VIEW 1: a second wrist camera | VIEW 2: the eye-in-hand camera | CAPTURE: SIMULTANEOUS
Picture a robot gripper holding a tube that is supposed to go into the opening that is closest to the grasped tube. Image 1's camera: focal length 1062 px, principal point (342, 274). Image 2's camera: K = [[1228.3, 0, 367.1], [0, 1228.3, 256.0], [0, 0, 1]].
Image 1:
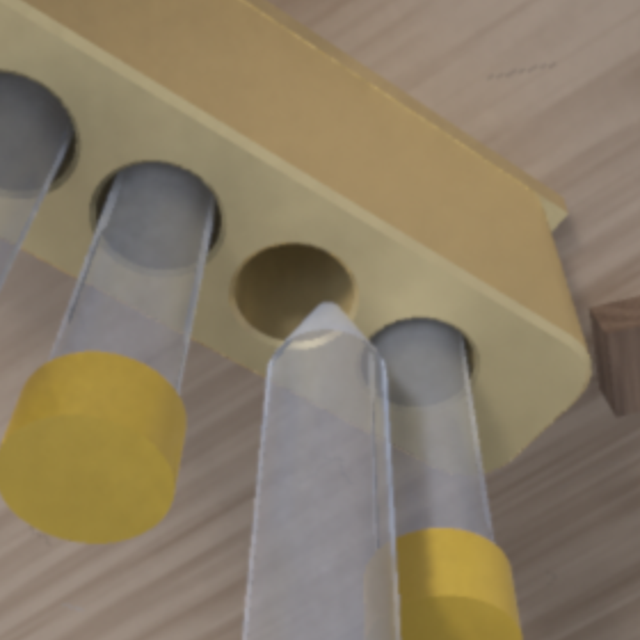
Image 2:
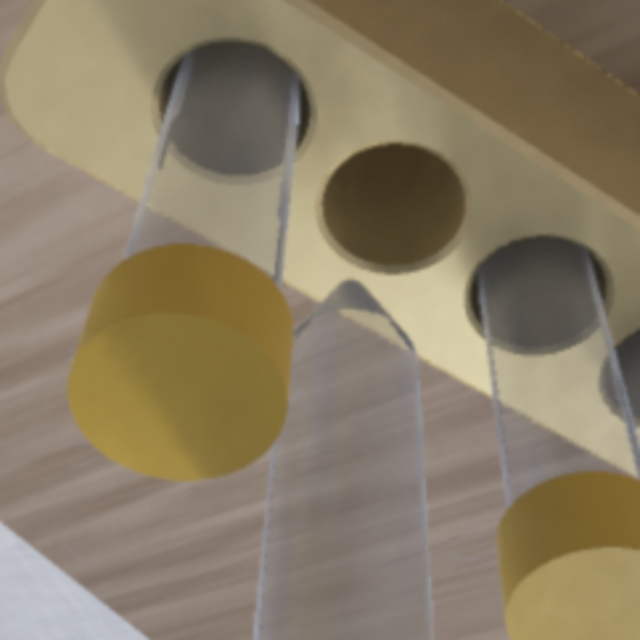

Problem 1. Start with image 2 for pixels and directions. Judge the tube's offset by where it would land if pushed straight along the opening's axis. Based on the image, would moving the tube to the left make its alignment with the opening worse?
Yes

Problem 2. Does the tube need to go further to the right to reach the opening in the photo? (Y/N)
Y

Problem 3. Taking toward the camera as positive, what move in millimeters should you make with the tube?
4.6 mm

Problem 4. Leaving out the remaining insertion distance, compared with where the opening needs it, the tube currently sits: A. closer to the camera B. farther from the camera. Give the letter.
B
